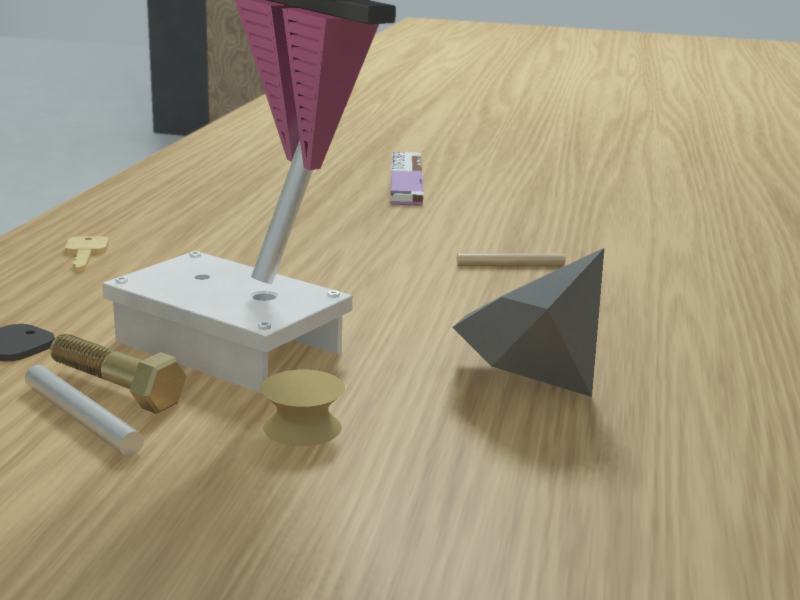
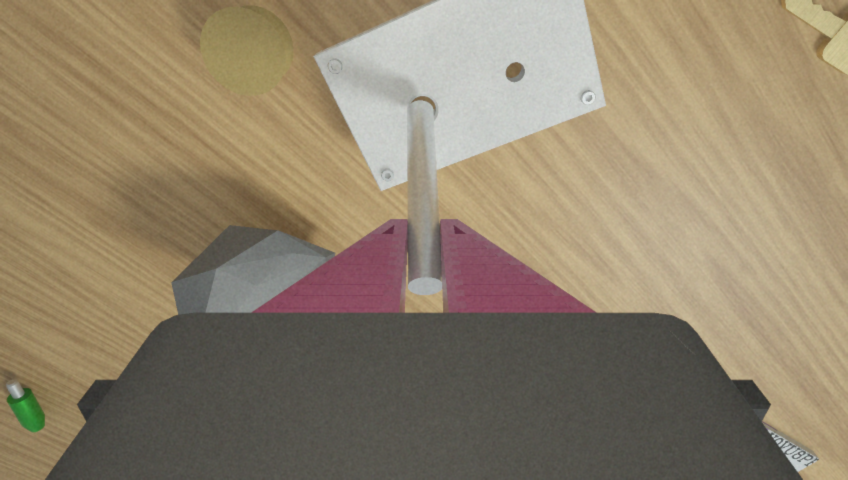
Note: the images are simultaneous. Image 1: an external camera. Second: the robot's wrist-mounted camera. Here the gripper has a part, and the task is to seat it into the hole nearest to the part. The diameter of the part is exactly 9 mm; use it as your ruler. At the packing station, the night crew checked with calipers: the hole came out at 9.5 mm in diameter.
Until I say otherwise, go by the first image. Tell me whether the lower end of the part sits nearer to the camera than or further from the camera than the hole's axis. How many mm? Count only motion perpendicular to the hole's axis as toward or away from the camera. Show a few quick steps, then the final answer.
The first image: tip at x=261, y=280, hole at x=264, y=295
The second image: tip at x=420, y=111, hole at x=422, y=110
Let g be the gap along the axis, d the offset away from the first image's camera, and s the offset to the right in the first image
s ≈ -1.0 mm
In the first image it looks 6.1 mm out along the axis: 0.93 g + 0.36 d = 6.1
In the second image it looks -0.9 mm across the axis (right is positive): 0.9 d - 0.44 s = -0.9
Solving: g = 7.1 mm, d = -1.5 mm
=> 1.5 mm nearer
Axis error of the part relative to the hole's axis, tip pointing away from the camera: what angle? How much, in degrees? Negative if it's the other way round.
-12
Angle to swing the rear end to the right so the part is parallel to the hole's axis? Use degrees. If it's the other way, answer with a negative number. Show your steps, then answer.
Tip at x=261, y=280
30 mm back along its center line: x=286, y=209
If it were straight, that would be at x=260, y=207
The difference has a component of 26.3 px to the right
At about 2.57 px/mm, that's 26.3 / 2.57 = 10.2 mm
Its rear end leans asin(10.2 / 30) = 20° that way, so its tip points to the left
=> -20
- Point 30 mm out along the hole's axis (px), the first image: x=263, y=224
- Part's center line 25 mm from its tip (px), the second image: x=421, y=164
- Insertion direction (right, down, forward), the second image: [0.00, -0.51, 0.86]
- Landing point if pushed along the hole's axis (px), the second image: x=420, y=105
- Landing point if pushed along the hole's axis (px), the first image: x=261, y=296
